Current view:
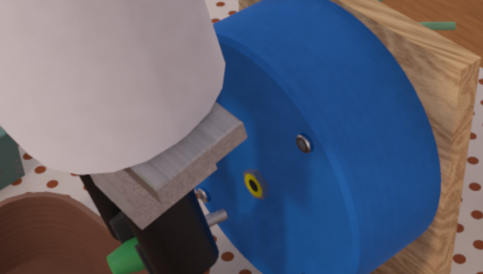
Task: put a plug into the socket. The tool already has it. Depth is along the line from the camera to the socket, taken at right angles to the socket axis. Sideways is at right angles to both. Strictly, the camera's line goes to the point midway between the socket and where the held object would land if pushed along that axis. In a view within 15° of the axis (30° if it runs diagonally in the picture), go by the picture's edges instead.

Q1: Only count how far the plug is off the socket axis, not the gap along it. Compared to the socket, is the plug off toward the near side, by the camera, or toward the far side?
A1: Toward the far side, 1.6 mm.

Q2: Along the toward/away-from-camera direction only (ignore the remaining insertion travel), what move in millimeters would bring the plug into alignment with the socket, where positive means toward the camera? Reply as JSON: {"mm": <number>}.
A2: {"mm": 1.6}

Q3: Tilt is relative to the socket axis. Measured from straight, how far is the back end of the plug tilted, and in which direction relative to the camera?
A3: 7°, away from the camera

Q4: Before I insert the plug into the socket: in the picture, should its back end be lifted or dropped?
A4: Dropped

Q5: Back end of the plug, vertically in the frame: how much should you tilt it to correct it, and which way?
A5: 6°, down

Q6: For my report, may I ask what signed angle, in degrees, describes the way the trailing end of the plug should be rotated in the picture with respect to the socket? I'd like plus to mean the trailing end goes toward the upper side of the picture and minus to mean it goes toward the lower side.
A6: -6°

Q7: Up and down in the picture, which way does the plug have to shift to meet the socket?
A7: Up
